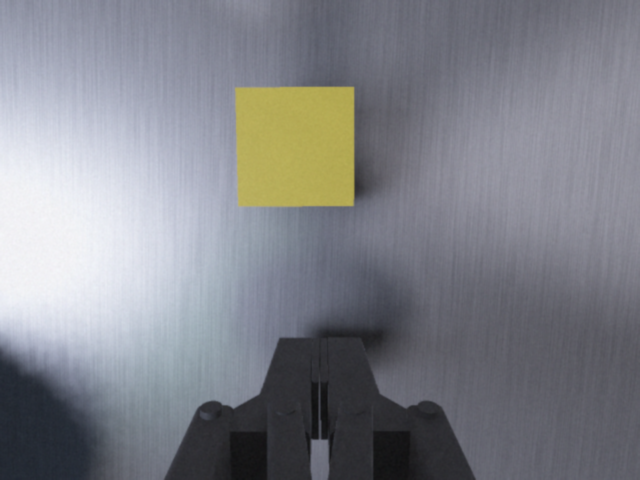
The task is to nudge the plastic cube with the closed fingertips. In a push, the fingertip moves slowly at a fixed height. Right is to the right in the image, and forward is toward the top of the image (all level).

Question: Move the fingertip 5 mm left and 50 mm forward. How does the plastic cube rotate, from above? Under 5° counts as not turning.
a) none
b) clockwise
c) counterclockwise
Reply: a

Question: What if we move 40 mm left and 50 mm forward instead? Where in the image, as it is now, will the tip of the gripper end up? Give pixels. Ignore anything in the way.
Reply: (174, 191)

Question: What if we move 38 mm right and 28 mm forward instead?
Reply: (453, 269)
